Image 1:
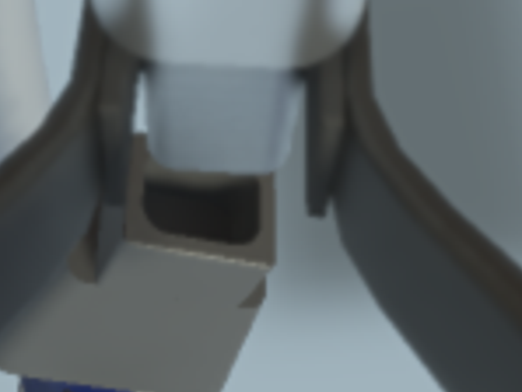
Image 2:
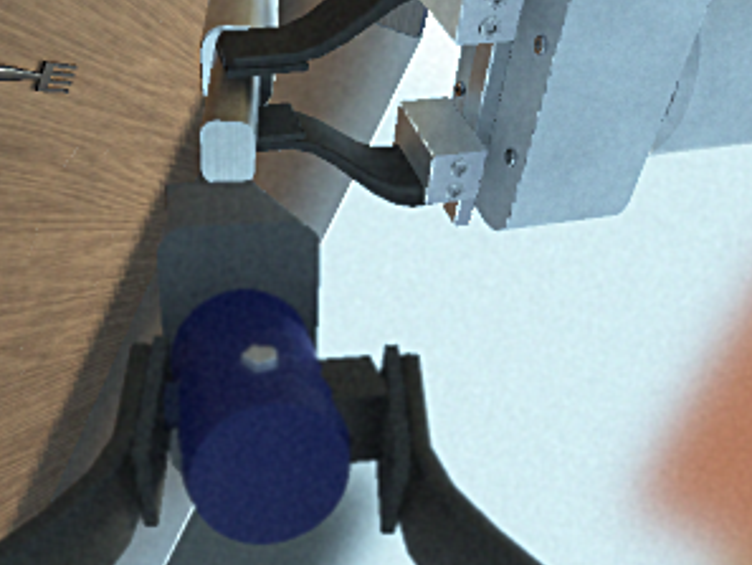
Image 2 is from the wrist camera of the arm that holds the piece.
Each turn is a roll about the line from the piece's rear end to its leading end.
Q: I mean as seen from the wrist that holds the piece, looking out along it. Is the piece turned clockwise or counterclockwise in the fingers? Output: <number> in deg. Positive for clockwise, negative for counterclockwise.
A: -2
